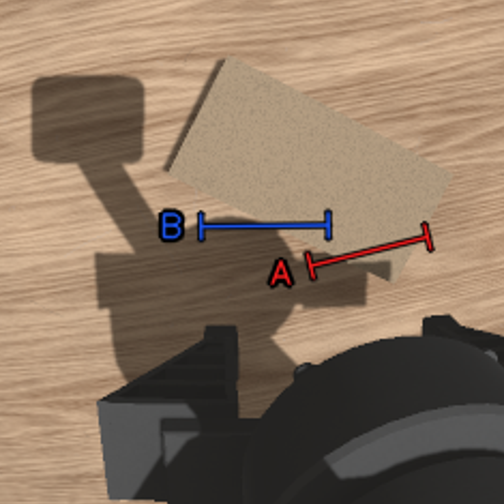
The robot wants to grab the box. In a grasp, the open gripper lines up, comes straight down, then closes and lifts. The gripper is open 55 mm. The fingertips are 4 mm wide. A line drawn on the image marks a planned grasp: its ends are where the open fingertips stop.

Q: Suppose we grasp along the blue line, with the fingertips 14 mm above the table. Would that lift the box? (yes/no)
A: no
